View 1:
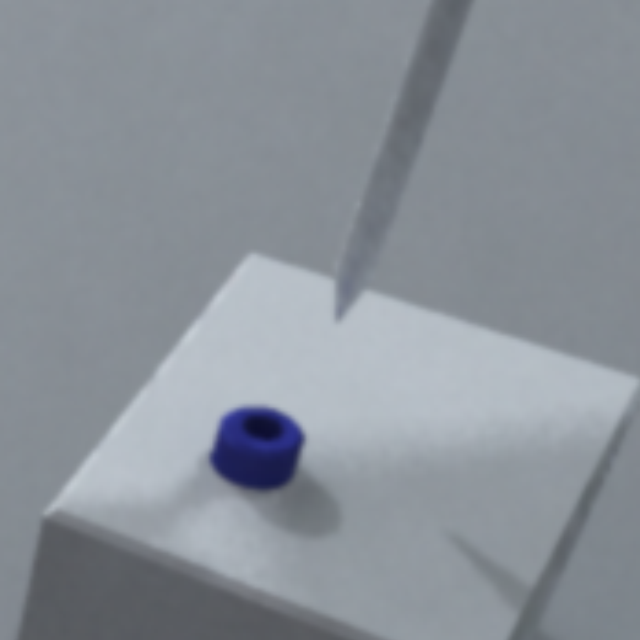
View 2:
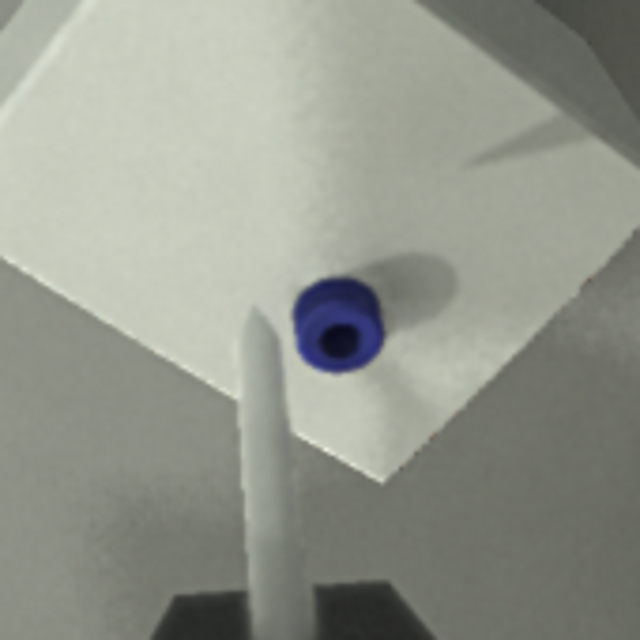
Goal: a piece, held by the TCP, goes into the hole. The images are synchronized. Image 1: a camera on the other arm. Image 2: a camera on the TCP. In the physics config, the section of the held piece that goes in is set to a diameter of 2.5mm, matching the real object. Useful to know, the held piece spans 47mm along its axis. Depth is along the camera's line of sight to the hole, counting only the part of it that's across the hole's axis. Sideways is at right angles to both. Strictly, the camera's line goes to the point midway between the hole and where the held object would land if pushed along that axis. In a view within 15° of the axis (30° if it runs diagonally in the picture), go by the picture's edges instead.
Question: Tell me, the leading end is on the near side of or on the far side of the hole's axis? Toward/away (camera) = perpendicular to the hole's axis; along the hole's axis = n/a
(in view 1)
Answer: Far side
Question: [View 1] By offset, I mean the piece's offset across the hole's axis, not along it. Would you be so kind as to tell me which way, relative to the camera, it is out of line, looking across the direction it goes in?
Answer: Away from the camera
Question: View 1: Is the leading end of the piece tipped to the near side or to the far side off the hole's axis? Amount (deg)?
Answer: 0 deg
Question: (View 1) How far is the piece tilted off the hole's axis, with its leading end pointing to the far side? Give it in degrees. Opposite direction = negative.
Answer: 0
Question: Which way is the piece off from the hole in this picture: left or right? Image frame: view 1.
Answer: right
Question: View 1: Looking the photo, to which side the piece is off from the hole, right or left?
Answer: Right
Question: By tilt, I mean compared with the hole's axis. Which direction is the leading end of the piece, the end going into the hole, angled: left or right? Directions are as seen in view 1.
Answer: left
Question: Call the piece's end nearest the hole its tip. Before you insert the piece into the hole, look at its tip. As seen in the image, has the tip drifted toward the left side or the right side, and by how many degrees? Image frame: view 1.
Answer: The left side, 2 degrees
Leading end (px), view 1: (337, 321)
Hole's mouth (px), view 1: (263, 427)
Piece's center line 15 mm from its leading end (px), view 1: (404, 129)
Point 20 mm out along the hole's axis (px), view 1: (338, 172)
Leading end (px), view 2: (254, 308)
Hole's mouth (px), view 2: (340, 341)
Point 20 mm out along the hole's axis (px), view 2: (373, 563)
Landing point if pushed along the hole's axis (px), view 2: (252, 266)
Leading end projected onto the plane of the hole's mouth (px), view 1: (320, 375)
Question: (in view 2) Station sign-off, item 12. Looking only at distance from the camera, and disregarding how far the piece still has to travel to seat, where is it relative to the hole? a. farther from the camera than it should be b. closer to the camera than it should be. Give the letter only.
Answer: b
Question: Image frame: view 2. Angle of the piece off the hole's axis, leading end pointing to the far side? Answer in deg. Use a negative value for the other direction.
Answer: 1
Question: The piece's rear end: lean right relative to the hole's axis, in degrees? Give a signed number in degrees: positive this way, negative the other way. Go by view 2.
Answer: 1
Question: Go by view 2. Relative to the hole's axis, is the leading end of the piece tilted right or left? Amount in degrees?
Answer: 1 deg left
